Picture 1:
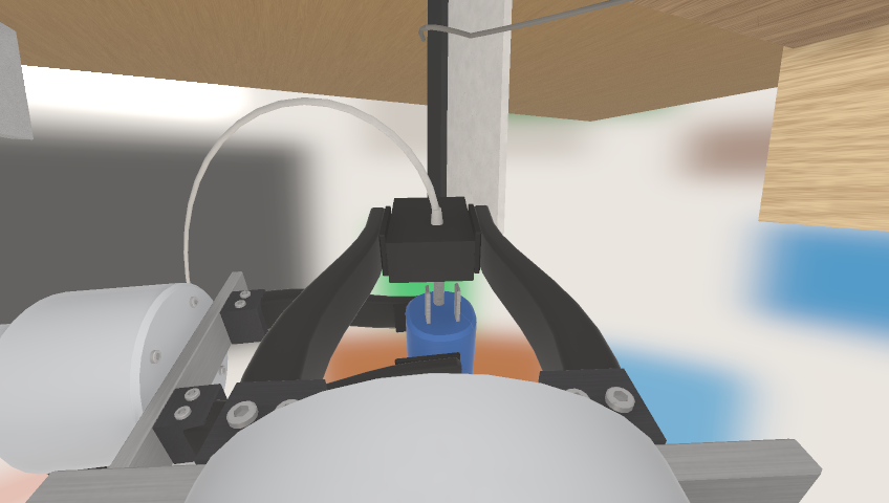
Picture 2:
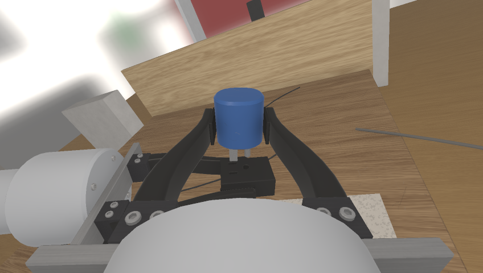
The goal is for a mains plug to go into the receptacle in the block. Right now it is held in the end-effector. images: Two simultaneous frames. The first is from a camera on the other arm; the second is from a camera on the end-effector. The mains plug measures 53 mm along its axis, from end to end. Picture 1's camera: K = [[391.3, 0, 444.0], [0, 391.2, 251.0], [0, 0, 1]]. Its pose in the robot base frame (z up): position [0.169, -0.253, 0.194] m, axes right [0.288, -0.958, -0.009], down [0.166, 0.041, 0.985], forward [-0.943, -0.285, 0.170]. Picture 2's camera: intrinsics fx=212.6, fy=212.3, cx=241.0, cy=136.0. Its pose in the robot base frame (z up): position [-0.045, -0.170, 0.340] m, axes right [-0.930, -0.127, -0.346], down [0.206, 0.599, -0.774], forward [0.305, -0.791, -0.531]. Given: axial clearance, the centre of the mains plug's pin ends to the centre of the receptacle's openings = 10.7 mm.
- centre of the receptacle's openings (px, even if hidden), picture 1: (437, 261)

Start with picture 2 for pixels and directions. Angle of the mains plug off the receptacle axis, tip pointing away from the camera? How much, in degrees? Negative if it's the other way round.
1

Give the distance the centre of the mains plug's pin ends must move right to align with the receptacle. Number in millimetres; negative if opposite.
-1.1
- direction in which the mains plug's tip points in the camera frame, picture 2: [0.01, 0.85, 0.53]
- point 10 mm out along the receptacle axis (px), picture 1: (437, 281)
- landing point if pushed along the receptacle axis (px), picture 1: (440, 259)
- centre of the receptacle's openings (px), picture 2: (239, 167)
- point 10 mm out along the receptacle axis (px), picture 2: (238, 157)
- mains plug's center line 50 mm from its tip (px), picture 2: (238, 98)

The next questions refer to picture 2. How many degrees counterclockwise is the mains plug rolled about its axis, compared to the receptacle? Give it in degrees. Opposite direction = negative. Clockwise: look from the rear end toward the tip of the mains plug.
-6

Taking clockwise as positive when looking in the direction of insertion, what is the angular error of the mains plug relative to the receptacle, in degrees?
6°
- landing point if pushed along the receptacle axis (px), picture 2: (240, 166)

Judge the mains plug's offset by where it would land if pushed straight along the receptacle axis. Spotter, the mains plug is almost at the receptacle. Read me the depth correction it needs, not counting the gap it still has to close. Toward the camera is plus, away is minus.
+1.4 mm

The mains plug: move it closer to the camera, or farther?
Closer
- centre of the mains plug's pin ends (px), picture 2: (240, 156)
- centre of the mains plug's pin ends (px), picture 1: (441, 281)
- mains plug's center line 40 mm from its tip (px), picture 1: (440, 351)
